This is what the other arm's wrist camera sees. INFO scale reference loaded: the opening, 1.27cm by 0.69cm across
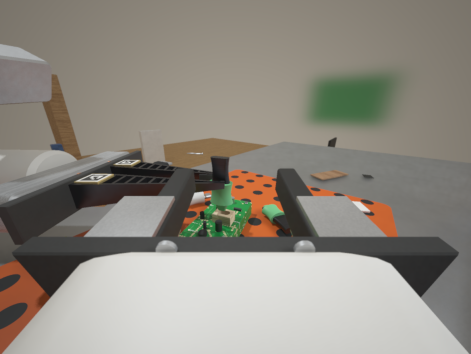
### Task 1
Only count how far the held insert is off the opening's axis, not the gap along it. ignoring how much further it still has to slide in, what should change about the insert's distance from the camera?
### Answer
make it farther
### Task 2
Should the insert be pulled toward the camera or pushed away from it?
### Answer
pushed
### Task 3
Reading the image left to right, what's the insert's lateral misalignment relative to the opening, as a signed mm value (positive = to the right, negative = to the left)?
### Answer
-1.9 mm
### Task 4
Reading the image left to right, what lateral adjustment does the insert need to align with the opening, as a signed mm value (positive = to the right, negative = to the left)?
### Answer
+1.9 mm
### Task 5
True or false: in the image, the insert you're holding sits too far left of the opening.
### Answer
True
